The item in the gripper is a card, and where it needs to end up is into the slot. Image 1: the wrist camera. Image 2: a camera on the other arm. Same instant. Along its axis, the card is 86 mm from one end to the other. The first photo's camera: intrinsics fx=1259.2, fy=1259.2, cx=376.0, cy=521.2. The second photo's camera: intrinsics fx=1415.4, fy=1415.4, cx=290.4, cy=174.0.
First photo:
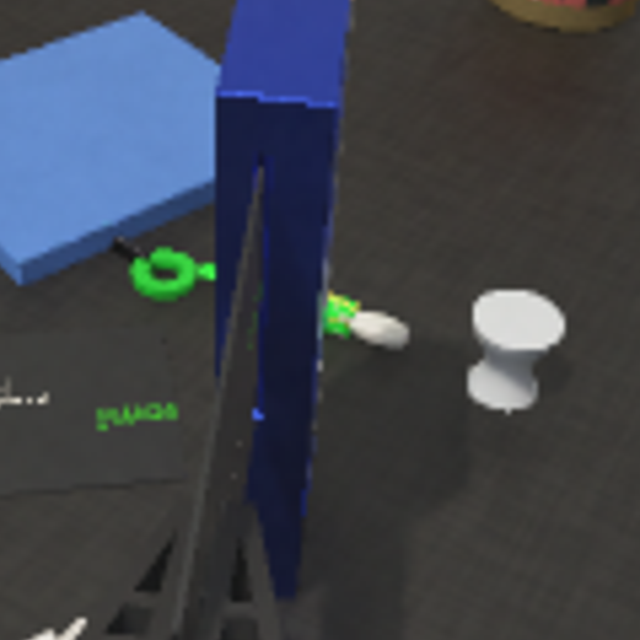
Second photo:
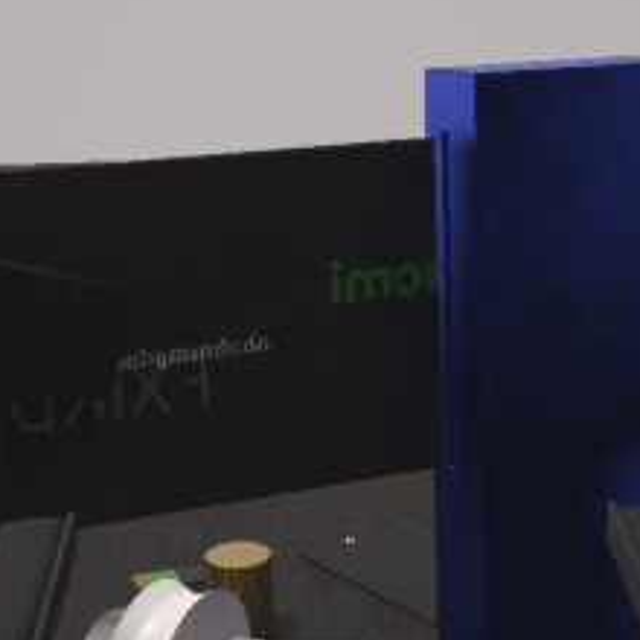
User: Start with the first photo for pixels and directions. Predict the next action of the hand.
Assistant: It's lined up and straight, so guide it straight in.
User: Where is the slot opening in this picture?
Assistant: (258, 299)
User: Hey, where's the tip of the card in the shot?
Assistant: (256, 306)
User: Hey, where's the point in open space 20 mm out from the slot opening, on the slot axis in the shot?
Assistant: (244, 380)
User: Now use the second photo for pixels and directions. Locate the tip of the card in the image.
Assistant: (438, 304)
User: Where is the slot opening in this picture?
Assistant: (448, 302)
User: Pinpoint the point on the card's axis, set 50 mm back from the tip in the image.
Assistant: (135, 342)
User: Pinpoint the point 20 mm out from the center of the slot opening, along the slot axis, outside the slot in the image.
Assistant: (333, 317)
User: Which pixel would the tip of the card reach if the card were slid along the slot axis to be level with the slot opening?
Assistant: (448, 302)
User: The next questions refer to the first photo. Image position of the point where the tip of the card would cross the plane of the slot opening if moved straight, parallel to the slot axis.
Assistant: (258, 299)
